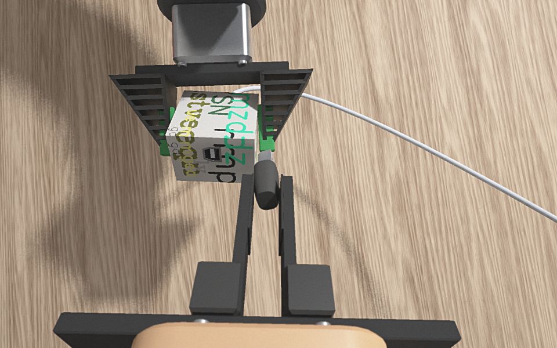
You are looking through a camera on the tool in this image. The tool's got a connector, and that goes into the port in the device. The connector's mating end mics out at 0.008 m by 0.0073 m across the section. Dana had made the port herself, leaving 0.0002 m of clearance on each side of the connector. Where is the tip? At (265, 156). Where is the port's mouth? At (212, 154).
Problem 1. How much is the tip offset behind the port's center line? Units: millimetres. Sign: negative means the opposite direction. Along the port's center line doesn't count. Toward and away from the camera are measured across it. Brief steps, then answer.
Tip at (265, 156), port at (212, 154)
Gap along the axis ≈ 4.8 mm
Pushed straight in, it lands at (266, 150)
Its miss has a component of 11.3 px toward the viewer
Scale that way ≈ 1.39 px/mm
Offset = 11.3 / 1.39 = 8.1 mm
=> -8.1
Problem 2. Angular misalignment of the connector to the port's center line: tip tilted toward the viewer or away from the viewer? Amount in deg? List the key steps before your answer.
If it were straight, the connector would be seen about 41° from end-on
It's seen about 35° from end-on
Its rear end leans 41 - 35 = 6° toward the viewer, so its tip points away from the viewer
=> away, 6 degrees
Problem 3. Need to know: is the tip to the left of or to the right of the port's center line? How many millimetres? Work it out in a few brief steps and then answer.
Tip at (265, 156), port at (212, 154)
Gap along the axis ≈ 4.8 mm
Pushed straight in, it lands at (266, 150)
Its miss has a component of 53.0 px to the right
Scale that way ≈ 1.86 px/mm
Offset = 53.0 / 1.86 = 28.5 mm
=> right, 28.5 mm
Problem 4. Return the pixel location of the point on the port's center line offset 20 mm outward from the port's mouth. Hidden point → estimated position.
(206, 180)
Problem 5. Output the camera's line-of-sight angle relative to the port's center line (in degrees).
42 degrees
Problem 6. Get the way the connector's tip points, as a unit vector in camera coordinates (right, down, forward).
[-0.05, -0.62, 0.79]
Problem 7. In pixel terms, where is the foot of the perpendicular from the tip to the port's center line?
(210, 160)
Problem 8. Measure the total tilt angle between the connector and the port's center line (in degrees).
7 degrees
